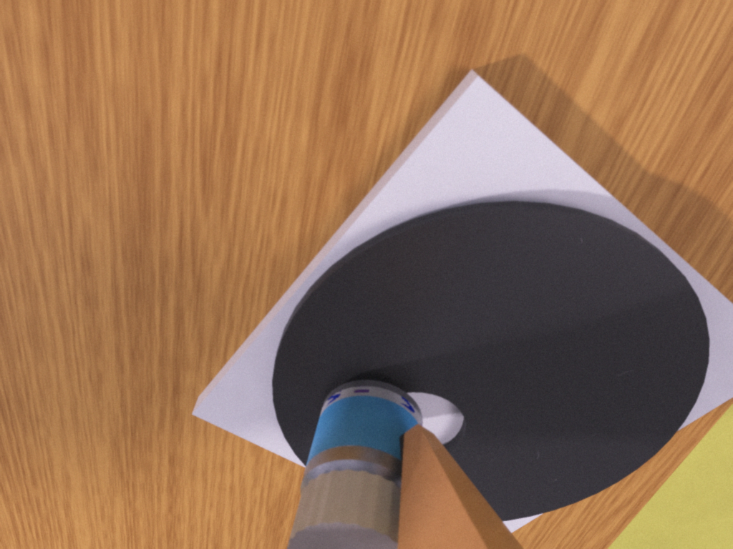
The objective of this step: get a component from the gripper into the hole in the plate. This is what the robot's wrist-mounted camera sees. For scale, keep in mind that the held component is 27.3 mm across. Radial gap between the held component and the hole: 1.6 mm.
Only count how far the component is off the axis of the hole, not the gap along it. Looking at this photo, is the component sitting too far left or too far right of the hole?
It's sitting too far left.

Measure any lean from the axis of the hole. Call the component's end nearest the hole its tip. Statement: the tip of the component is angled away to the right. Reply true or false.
true

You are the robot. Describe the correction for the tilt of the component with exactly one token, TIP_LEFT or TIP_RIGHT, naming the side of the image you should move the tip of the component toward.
TIP_LEFT

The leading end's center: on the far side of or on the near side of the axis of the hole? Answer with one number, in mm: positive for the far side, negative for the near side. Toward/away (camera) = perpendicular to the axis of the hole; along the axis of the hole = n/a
-10.1

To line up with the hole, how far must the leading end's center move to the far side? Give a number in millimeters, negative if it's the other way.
10.1
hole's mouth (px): (412, 430)
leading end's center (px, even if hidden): (372, 412)
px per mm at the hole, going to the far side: 2.4
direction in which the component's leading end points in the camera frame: [0.13, -0.51, 0.85]
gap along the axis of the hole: 1.7 mm
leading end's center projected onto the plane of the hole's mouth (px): (372, 407)
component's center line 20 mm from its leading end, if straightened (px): (373, 476)
